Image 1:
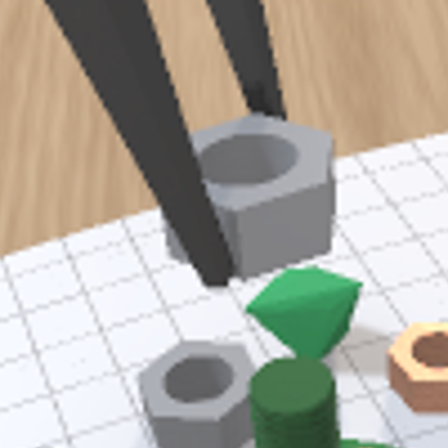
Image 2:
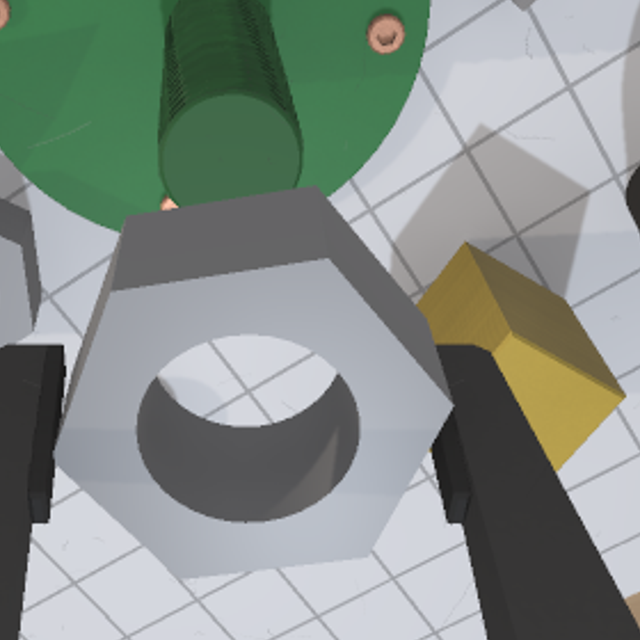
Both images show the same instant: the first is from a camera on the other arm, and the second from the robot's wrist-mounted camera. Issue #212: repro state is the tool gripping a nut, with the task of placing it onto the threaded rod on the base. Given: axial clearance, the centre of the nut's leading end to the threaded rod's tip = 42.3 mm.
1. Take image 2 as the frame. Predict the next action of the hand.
Swing the nut's tail end 2.2° to the right, pivoting on its leading end. Shift the nut 4.3 mm toward the viewer. Then guide it straight on.
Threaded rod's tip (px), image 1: x=291, y=382
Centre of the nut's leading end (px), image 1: x=253, y=229
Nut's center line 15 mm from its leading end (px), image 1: x=247, y=167
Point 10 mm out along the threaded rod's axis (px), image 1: x=287, y=349
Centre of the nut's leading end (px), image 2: x=246, y=344
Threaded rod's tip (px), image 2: x=231, y=162
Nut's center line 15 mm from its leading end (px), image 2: x=247, y=421
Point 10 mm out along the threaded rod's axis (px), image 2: x=233, y=190
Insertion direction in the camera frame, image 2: [0.00, -0.53, 0.85]
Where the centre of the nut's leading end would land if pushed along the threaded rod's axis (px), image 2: x=231, y=193
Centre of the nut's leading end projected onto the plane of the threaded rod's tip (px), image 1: x=272, y=380
